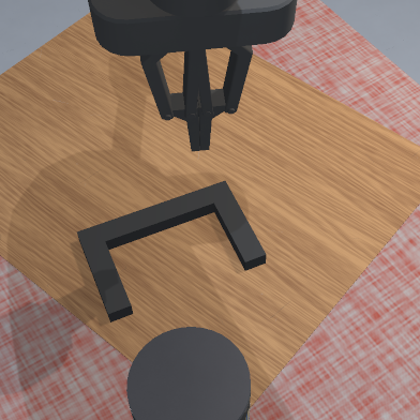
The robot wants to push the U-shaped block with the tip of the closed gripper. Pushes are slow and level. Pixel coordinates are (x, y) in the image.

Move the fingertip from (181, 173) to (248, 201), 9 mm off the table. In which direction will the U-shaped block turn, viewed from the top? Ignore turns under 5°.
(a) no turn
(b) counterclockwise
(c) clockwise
c

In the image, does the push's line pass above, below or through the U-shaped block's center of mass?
Above it

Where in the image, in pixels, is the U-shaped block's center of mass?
(166, 236)

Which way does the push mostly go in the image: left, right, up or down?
right
